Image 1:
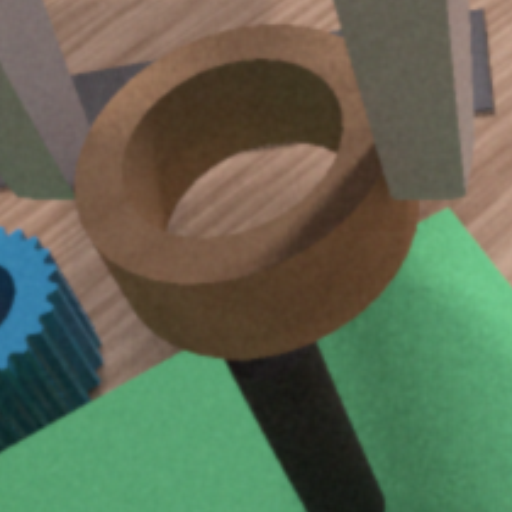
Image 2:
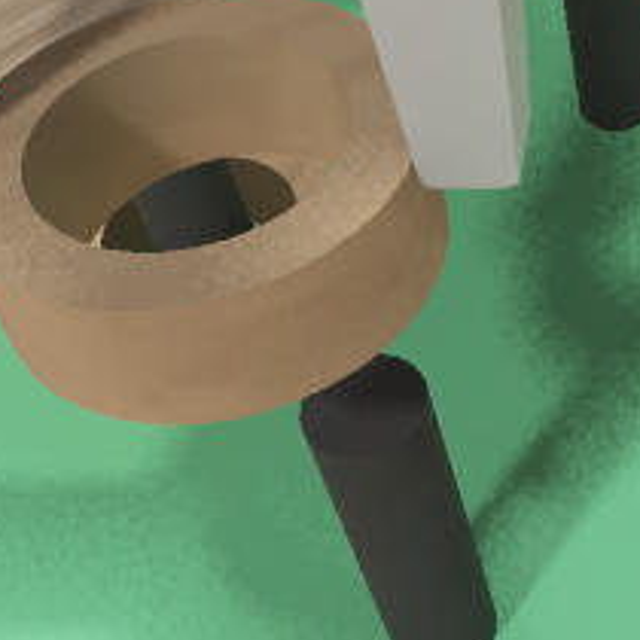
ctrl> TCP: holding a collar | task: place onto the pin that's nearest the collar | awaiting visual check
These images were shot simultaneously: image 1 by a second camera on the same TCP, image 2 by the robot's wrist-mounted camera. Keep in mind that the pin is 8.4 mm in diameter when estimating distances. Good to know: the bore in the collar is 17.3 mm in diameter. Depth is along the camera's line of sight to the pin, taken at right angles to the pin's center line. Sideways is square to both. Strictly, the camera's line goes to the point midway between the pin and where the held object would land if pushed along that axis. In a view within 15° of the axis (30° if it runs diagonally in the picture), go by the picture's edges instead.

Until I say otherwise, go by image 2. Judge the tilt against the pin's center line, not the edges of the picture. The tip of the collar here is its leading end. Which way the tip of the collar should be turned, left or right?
It should be turned to the right.
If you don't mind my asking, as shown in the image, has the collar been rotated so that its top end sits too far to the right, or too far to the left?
Its top end sits 2° too far to the right.
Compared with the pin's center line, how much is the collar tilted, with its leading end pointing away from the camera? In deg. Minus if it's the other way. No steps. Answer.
-1
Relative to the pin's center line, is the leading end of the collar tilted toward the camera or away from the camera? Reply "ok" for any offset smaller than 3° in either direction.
ok
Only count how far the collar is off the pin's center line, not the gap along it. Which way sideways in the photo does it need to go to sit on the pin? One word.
right
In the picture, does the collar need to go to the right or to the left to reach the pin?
It needs to go to the right.
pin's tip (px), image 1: (266,340)
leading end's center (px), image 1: (266,225)
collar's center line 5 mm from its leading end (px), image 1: (248,184)
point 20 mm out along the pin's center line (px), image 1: (198,189)
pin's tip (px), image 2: (364,404)
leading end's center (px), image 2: (234,254)
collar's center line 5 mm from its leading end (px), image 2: (212,195)
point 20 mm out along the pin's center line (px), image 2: (292,204)
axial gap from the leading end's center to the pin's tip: 0.0156 m
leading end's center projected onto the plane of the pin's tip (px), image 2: (297,405)
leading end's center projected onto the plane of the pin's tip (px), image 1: (312,340)
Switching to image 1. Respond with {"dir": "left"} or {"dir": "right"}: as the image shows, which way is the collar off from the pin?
{"dir": "right"}
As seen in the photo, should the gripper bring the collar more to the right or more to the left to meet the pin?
It should bring it more to the left.
